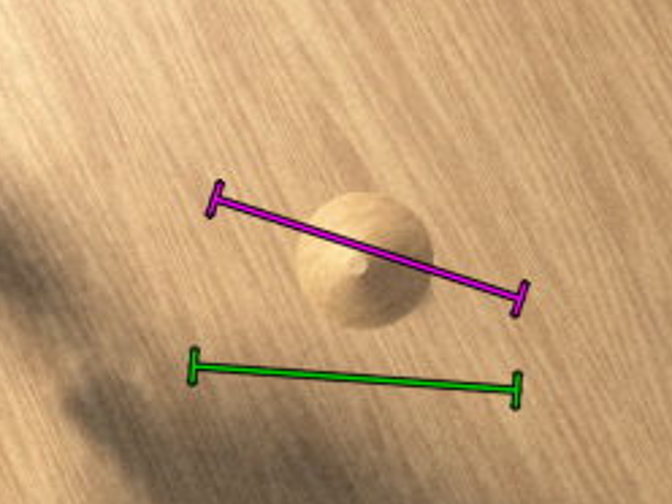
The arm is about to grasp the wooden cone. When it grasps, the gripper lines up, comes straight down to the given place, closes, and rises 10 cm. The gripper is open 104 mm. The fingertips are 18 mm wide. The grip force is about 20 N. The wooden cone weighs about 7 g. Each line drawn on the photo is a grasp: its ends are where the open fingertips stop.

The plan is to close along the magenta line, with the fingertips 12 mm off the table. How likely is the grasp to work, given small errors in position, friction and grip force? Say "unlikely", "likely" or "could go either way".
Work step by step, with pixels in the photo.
Open fingertips: (215, 198) and (520, 298)
Way in: clear.
The fingers overlap it by 7 mm from their tips.
They meet a corner or a slope.
That's too steep for friction to hold.
Answer: unlikely
